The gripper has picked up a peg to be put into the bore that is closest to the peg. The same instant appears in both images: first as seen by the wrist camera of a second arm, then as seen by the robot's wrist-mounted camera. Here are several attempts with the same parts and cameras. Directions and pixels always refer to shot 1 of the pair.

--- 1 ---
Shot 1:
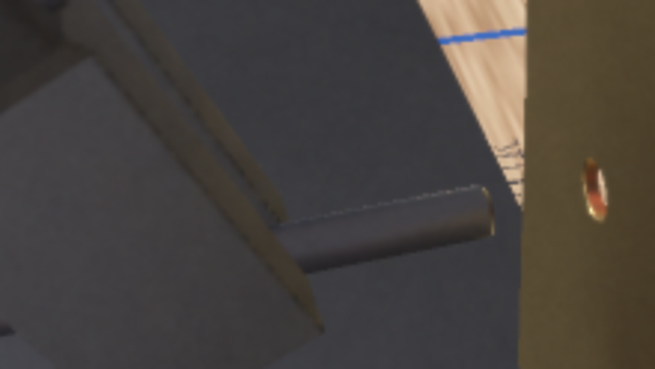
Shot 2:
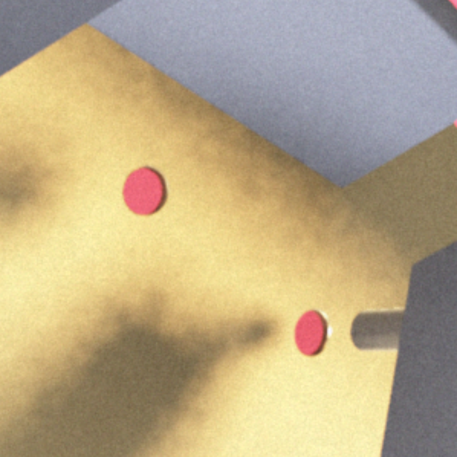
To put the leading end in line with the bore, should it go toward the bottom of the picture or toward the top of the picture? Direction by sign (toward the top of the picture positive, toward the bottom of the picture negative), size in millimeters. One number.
0.0
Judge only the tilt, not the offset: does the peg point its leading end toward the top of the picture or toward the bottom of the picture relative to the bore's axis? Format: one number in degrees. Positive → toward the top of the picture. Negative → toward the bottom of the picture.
0
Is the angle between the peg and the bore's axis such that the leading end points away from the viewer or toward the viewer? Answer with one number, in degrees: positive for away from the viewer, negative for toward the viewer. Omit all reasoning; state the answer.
0
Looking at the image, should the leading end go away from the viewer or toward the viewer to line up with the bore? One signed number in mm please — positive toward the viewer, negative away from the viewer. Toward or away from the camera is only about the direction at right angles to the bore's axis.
0.0
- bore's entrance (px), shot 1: (594, 189)
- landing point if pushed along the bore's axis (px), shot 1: (594, 189)

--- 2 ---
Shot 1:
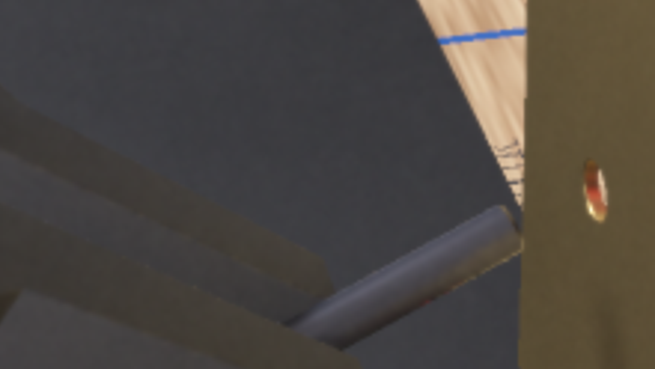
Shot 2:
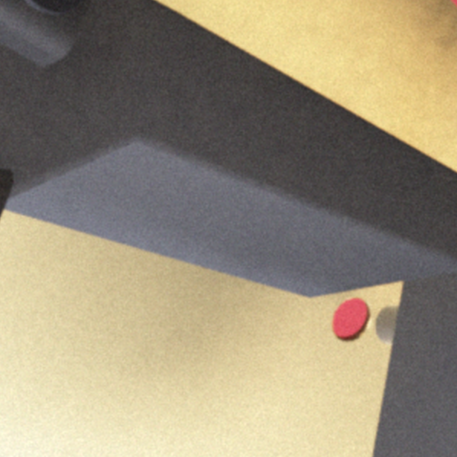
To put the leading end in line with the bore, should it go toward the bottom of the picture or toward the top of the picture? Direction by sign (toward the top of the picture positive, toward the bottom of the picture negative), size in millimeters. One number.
2.1
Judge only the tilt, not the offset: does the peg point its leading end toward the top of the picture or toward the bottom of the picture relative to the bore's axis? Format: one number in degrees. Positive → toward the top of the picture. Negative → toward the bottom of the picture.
17
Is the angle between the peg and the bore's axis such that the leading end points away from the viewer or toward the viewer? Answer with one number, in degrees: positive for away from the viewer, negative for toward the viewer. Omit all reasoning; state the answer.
-6
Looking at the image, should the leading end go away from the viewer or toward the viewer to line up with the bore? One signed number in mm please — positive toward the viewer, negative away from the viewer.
1.8
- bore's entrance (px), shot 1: (594, 189)
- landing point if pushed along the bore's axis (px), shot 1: (592, 210)

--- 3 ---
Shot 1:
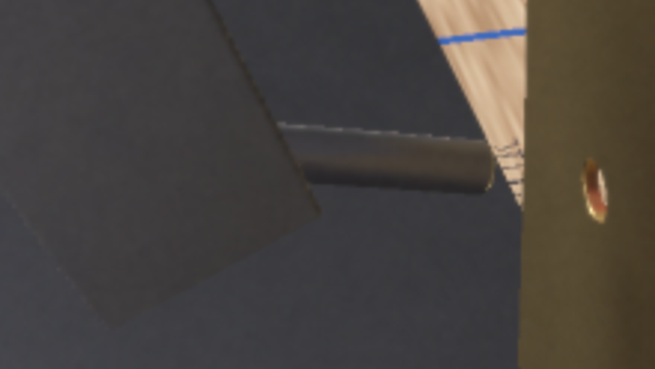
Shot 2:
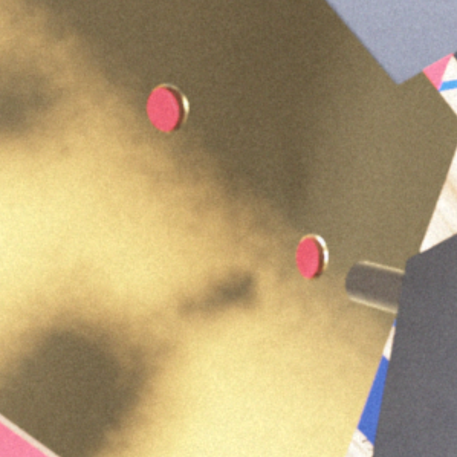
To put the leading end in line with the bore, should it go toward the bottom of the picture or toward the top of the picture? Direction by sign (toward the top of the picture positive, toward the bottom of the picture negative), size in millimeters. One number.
-4.3
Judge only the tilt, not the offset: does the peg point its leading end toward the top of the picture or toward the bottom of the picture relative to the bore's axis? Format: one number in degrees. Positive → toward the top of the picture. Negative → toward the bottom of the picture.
-14
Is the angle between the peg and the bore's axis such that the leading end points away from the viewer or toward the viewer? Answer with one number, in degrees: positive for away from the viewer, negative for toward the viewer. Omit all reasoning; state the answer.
9
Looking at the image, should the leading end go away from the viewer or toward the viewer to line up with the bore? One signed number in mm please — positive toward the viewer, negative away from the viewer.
-3.4
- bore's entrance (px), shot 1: (594, 189)
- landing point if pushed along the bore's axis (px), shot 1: (597, 147)

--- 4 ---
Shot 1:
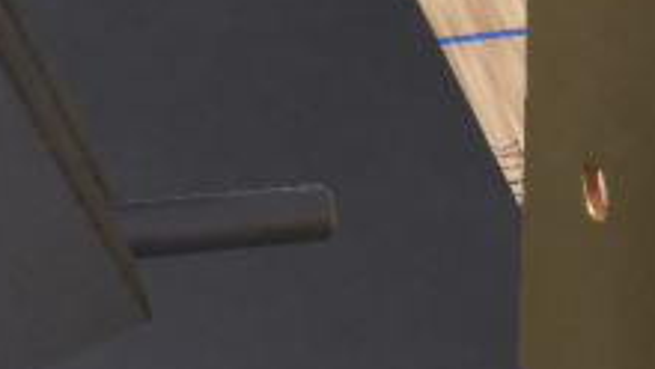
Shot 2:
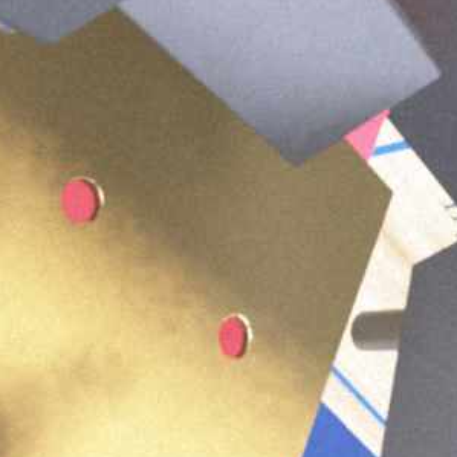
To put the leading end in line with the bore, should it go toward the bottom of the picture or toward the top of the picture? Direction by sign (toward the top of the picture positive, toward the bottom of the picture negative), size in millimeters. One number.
-2.9
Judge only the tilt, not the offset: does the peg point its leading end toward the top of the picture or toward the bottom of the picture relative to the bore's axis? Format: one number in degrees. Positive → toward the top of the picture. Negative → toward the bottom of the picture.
-6
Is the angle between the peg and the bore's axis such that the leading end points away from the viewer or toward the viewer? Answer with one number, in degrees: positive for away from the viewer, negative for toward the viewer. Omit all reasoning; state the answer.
11
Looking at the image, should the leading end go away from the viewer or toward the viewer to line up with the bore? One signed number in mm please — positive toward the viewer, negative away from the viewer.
-2.7
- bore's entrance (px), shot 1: (594, 189)
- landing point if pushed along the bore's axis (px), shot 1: (597, 161)
